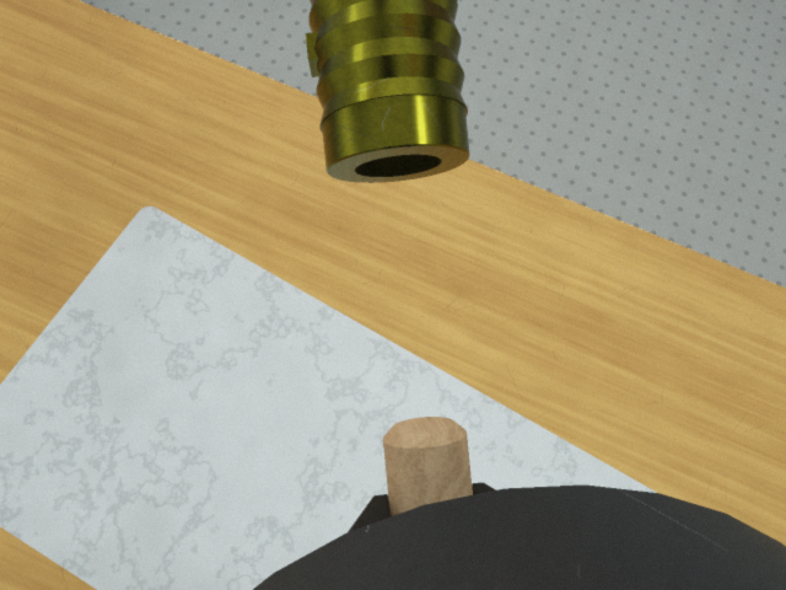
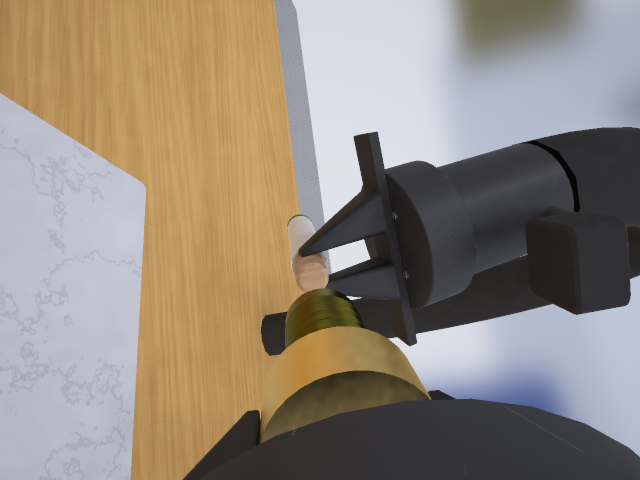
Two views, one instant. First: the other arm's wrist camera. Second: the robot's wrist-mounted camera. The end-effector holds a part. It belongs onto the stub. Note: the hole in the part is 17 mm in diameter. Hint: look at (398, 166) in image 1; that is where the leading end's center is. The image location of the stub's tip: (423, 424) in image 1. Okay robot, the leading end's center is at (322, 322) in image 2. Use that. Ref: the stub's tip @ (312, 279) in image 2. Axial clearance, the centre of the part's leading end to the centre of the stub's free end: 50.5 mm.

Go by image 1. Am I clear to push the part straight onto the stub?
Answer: Yes. It's lined up and straight, so push it straight on.
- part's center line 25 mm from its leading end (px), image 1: (385, 36)
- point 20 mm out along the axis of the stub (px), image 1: (413, 323)
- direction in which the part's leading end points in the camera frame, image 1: [0.10, 0.99, 0.03]
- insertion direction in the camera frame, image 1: [0.10, 0.99, 0.03]
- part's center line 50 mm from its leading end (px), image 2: (341, 402)
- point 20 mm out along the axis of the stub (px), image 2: (315, 293)
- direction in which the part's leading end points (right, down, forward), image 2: [-0.09, -0.26, 0.96]
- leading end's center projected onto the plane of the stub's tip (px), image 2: (312, 279)
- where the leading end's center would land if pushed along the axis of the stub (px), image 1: (423, 424)
